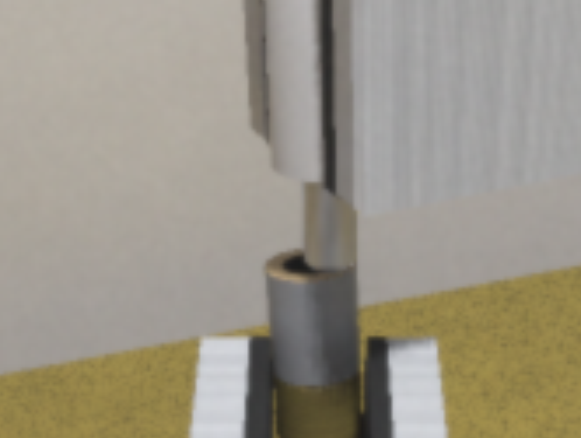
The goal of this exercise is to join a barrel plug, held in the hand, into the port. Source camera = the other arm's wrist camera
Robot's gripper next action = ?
Swing the barrel plug's tail end 3° away from the camera, pivoting on its tip. Shift the barrel plug 2.1 mm left and 4.1 mm away from the camera. Then guide it straight in.
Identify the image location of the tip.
(330, 264)
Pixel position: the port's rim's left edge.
(281, 265)
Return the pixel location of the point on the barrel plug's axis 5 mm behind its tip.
(329, 219)
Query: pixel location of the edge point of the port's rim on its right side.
(339, 262)
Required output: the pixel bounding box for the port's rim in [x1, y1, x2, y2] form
[281, 253, 339, 275]
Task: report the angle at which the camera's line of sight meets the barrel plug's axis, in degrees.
65°
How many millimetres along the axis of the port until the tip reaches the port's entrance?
1.4 mm
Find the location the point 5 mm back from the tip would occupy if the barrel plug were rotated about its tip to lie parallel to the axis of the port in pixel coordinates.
(328, 218)
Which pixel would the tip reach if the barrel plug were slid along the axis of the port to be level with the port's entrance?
(331, 277)
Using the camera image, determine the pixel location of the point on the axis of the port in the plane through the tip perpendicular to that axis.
(310, 251)
